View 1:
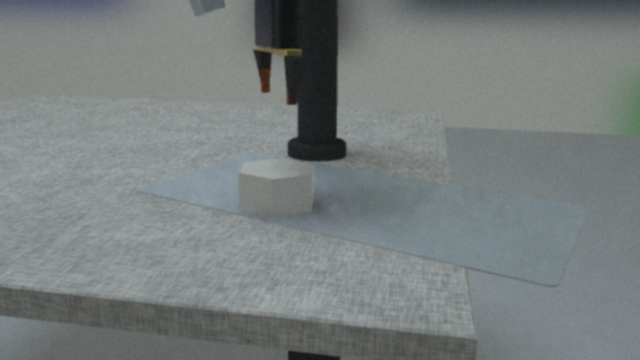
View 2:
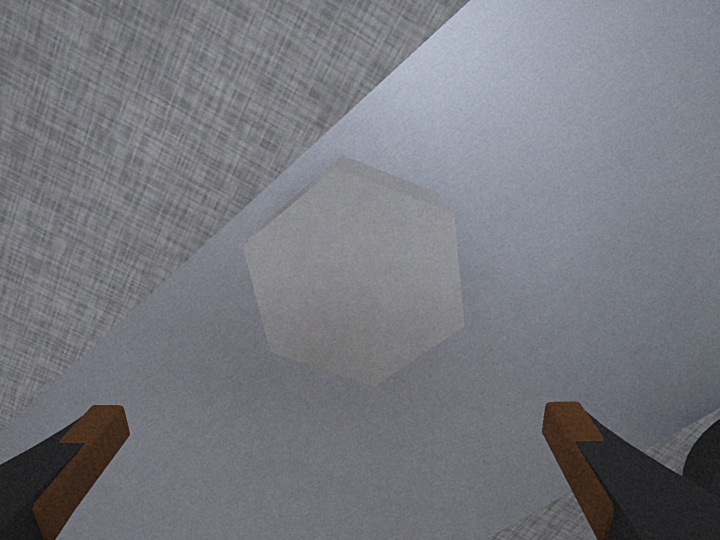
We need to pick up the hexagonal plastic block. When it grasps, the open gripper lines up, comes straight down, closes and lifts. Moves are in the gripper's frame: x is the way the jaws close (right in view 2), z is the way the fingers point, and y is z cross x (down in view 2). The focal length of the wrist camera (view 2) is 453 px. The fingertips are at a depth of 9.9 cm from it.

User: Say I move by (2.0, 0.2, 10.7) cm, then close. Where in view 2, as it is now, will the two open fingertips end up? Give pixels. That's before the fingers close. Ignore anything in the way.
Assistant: (295, 266) and (502, 262)

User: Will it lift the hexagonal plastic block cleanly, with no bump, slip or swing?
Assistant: No
